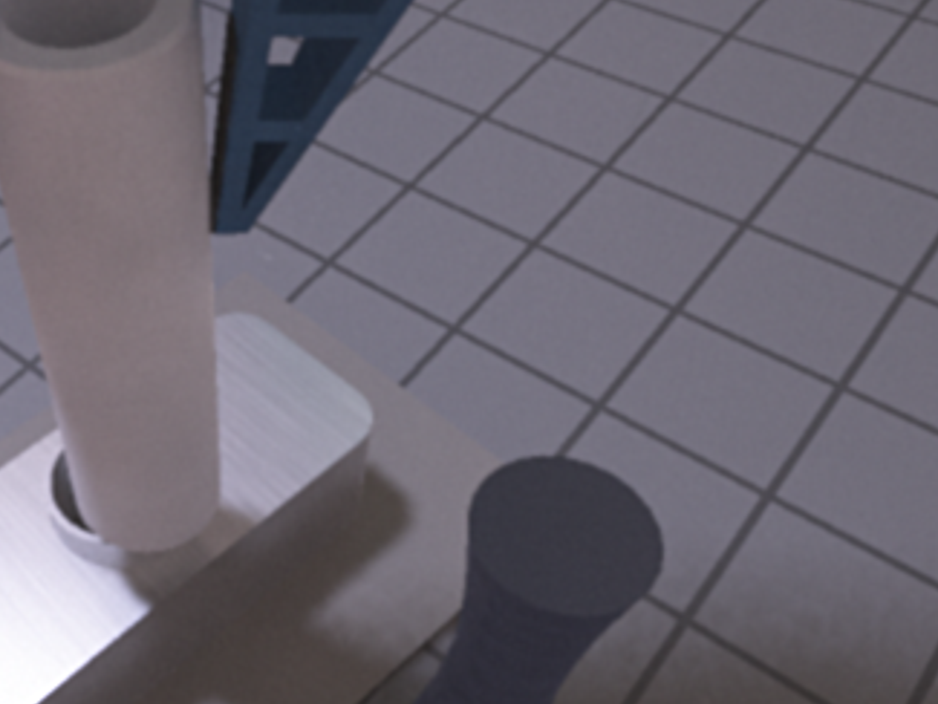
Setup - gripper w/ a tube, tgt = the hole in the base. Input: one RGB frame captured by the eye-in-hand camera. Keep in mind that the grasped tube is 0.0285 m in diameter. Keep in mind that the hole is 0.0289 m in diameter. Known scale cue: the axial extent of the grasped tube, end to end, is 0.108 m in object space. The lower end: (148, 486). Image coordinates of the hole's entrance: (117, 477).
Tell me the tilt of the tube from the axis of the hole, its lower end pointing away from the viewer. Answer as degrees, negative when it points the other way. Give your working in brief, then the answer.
If it were straight, the tube would be seen about 33° from end-on
It's seen about 32° from end-on
Its tail end leans 33 - 32 = 1° toward the viewer, so its lower end points away from the viewer
So: +1

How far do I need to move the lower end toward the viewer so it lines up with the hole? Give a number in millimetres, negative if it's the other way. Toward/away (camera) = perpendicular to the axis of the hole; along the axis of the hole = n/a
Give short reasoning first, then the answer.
Lower end at (148, 486), hole at (117, 477)
Gap along the axis ≈ 12.1 mm
Pushed straight in, it lands at (152, 518)
Its miss has a component of 45.8 px toward the viewer
Scale that way ≈ 4.11 px/mm
Offset = 45.8 / 4.11 = 11.1 mm
So: -11.1

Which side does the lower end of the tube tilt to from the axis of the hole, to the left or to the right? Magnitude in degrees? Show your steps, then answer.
Lower end at (148, 486)
50 mm back along its center line: (124, 321)
If it were straight, that would be at (125, 317)
The difference has a component of 2.0 px to the left
At about 6.28 px/mm, that's 2.0 / 6.28 = 0.3 mm
Its tail end leans asin(0.3 / 50) = 0° that way
So: 0 deg

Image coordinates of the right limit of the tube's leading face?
(220, 476)
